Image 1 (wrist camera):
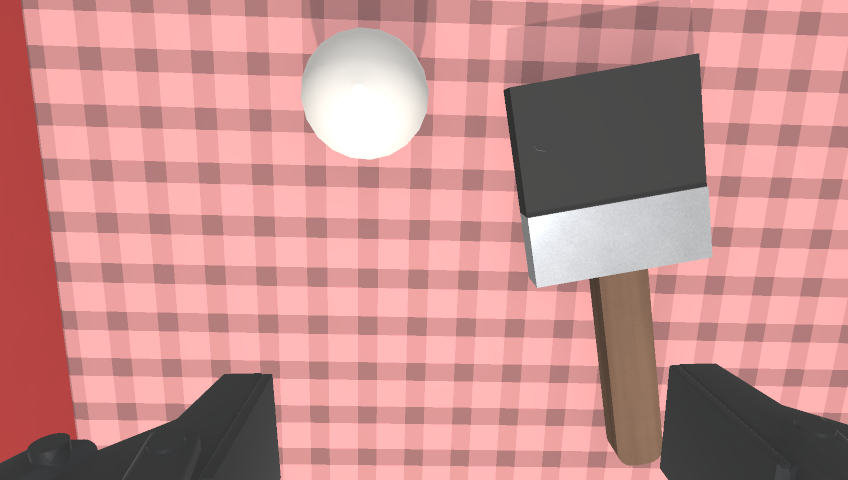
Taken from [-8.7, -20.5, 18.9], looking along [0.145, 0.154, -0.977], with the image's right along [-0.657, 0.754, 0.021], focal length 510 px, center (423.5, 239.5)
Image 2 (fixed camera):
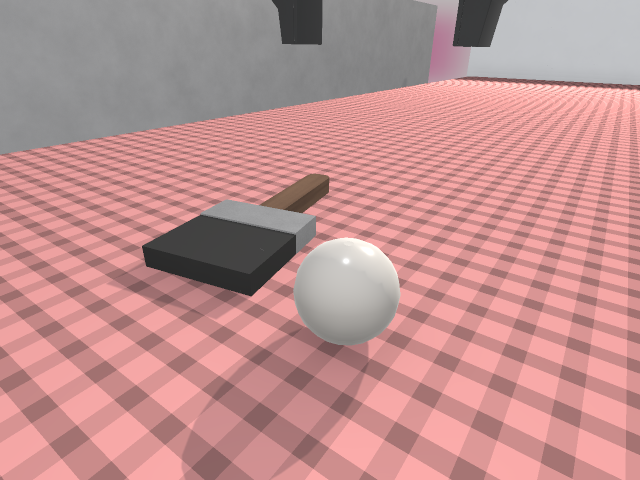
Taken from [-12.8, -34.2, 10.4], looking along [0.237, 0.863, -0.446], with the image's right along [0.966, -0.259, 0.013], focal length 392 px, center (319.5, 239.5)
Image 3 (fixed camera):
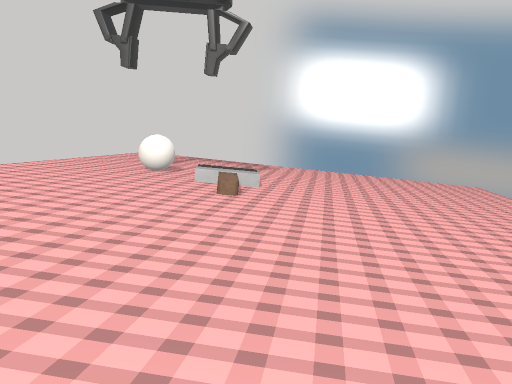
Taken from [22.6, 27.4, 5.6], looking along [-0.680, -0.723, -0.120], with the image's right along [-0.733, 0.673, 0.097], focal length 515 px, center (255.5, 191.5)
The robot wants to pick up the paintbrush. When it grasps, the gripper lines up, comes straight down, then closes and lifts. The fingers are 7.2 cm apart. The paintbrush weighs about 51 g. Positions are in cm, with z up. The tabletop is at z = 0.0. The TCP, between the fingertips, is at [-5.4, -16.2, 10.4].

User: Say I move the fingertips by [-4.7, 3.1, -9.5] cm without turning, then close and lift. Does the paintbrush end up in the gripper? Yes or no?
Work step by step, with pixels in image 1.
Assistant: Open fingertips: [492, 236] and [689, 233]
Their height above the table: 0.9 cm
Way in: a finger hits the paintbrush at [703, 207].
Answer: No

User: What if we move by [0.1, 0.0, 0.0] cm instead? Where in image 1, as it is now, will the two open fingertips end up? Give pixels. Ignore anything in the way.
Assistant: [272, 431] and [658, 422]

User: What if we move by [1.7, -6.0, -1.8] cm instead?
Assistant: [15, 263] and [364, 257]

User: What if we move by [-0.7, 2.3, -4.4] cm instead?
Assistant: [401, 365] and [662, 360]

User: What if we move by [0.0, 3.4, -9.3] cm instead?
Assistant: [415, 338] and [607, 335]

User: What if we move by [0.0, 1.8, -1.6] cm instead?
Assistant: [360, 433] and [684, 425]

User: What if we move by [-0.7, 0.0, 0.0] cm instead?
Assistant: [299, 402] and [689, 393]

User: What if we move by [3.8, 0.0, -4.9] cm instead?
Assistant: [240, 420] and [487, 414]
